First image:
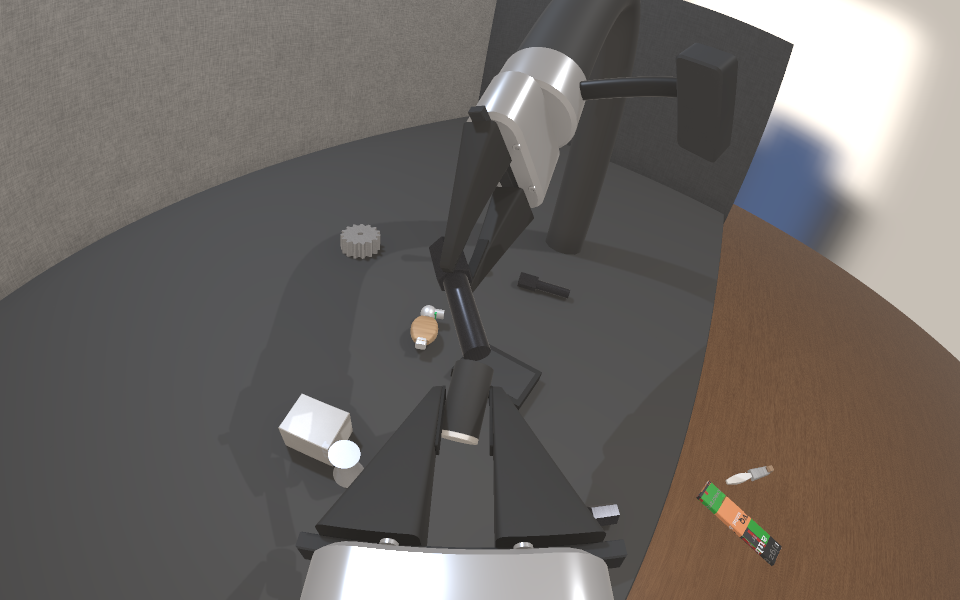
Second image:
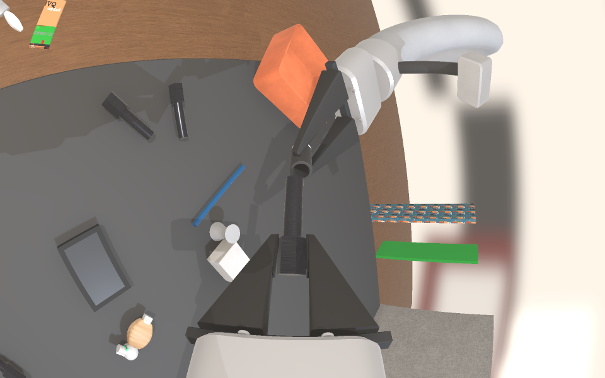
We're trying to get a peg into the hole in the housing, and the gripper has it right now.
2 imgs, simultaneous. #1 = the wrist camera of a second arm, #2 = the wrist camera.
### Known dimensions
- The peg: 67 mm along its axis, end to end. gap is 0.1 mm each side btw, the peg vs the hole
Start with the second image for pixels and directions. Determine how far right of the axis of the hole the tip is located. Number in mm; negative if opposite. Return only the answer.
-4.3
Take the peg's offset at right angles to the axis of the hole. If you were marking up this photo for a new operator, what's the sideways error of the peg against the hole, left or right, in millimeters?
Left, 4.3 mm
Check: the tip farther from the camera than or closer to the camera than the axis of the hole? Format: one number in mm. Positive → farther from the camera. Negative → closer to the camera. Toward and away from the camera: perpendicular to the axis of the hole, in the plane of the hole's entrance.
2.4
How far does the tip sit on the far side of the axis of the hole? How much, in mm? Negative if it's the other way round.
2.4
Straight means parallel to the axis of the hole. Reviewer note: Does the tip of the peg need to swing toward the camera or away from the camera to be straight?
The tip needs to swing 30° away from the camera.
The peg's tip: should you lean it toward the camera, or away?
away
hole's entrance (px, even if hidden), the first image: [474, 366]
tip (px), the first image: [477, 354]
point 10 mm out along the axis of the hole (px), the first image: [479, 344]
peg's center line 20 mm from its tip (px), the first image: [466, 317]
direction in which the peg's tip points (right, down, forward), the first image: [0.26, 0.78, -0.57]
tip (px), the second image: [294, 179]
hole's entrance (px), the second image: [301, 171]
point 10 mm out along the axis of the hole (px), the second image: [300, 178]
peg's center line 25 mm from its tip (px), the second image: [293, 212]
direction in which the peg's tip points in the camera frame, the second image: [0.02, -0.92, 0.38]
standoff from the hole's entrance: 7.0 mm
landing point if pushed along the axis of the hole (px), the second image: [295, 173]
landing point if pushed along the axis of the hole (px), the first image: [473, 369]
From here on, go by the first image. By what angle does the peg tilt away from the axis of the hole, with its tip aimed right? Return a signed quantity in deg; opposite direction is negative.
26
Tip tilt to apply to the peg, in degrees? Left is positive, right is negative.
+26°
